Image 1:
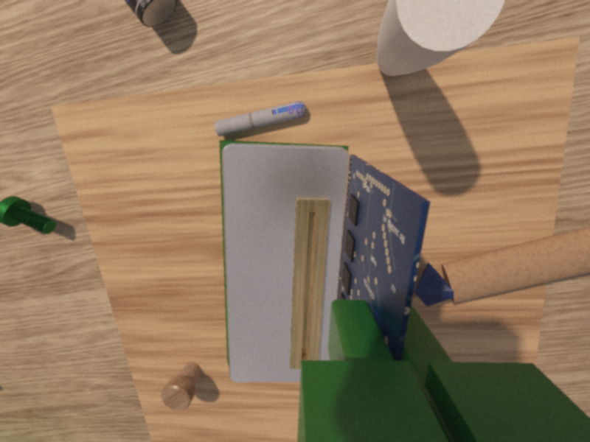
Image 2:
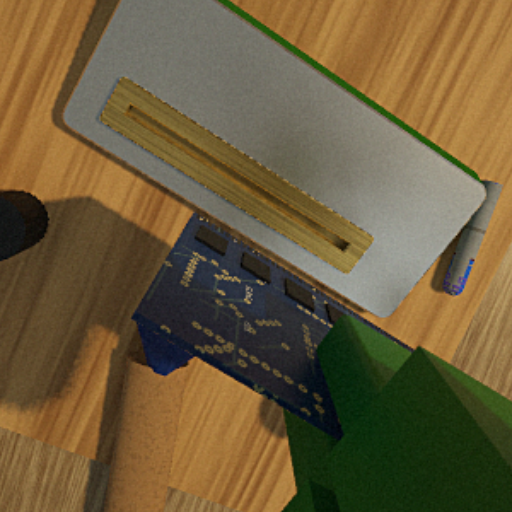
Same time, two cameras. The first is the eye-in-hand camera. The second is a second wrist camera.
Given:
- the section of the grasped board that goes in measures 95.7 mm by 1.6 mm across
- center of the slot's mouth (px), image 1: (308, 292)
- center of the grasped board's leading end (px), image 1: (341, 265)
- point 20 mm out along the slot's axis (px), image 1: (311, 311)
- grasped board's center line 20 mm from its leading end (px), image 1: (352, 289)
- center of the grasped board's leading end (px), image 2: (324, 296)
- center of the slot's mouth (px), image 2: (241, 181)
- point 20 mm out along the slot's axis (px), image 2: (240, 192)
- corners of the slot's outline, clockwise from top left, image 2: (130, 105), (348, 243), (342, 251), (125, 114)
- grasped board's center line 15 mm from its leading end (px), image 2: (331, 319)
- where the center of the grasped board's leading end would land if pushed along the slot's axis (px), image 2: (307, 252)
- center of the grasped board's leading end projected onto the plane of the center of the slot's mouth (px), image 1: (328, 233)
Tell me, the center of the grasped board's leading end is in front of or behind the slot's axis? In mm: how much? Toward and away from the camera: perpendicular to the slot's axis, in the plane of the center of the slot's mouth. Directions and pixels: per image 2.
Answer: behind, 33.5 mm
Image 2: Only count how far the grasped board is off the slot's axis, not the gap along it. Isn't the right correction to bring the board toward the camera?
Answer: Yes
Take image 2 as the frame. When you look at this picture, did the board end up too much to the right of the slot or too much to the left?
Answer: right
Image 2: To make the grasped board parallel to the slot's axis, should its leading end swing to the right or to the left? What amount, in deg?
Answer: left, 2.3°
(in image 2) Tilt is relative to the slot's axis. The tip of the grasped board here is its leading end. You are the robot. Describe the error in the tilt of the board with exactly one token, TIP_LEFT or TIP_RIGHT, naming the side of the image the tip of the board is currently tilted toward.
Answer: TIP_RIGHT
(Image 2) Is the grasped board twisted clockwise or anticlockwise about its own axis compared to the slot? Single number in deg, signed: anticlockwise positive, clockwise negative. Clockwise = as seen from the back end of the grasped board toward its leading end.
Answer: 0.0
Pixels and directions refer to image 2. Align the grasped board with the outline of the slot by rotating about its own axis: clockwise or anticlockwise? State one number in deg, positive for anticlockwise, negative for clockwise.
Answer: 0.0
